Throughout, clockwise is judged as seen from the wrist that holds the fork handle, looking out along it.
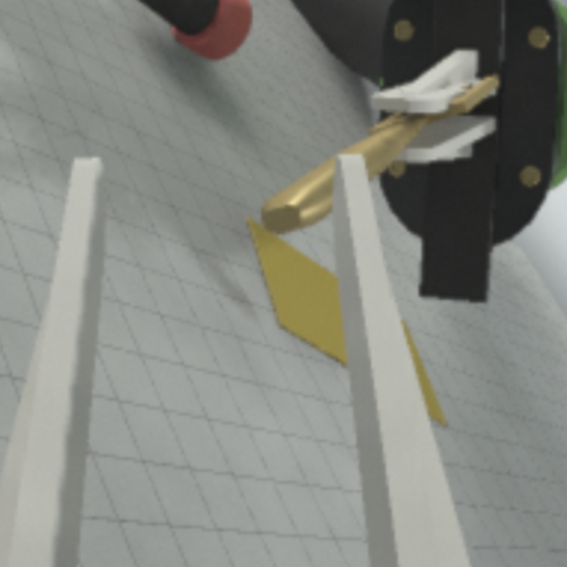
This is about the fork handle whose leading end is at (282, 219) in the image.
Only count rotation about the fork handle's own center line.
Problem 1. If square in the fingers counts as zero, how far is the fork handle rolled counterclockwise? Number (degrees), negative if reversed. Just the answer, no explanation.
-21
